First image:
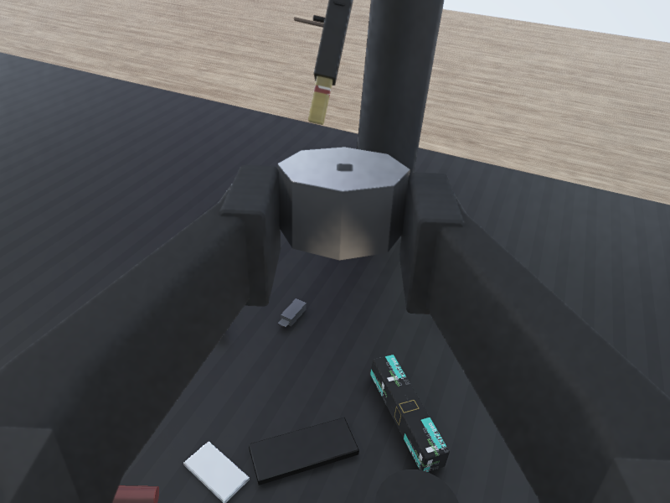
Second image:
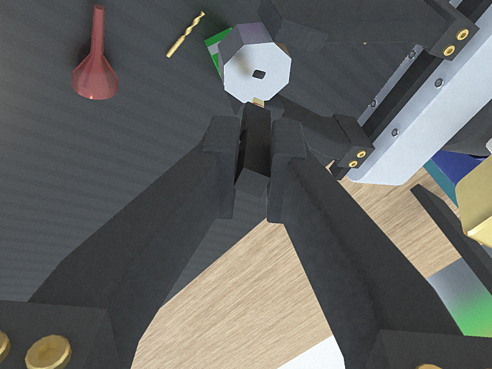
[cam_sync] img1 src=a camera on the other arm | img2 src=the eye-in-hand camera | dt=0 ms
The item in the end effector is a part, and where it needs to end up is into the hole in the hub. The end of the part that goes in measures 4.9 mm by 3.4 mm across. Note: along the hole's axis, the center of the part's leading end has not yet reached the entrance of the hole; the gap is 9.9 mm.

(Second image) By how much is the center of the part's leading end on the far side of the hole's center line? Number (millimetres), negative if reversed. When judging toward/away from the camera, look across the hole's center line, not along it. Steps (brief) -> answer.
The second image: tip at (257, 102), hole at (259, 74)
The first image: tip at (315, 122), hole at (344, 167)
Let g be the gap along the axis, d the offset away from the second image's camera, and s the offset to the right in the second image
s ≈ -4.5 mm
In the second image it looks 9.9 mm out along the axis: 0.6 g + 0.8 d + 0.02 s = 9.9
In the first image it looks 9.4 mm out along the axis: 0.95 g - 0.21 d - 0.24 s = 9.4
Solving: g = 9.9 mm, d = 5.1 mm
=> 5.1
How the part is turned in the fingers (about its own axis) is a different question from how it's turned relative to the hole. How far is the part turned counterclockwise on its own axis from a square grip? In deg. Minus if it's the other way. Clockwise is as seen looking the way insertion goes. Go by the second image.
-20
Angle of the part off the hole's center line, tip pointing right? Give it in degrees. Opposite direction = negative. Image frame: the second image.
8
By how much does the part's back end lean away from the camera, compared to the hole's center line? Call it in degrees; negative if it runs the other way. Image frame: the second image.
-21
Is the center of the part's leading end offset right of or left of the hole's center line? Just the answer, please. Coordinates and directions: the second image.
left
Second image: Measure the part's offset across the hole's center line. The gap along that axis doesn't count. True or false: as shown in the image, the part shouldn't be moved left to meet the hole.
True
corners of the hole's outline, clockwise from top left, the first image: (336, 163), (353, 164), (353, 171), (336, 171)
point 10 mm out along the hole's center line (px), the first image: (346, 123)
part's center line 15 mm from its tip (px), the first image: (330, 52)
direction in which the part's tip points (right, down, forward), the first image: [-0.21, 0.97, 0.14]
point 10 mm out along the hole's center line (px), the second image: (264, 89)
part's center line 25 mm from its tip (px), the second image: (255, 128)
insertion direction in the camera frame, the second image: [-0.20, -0.75, 0.63]
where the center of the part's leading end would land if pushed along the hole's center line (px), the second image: (252, 87)
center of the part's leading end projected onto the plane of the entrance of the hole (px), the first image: (314, 166)
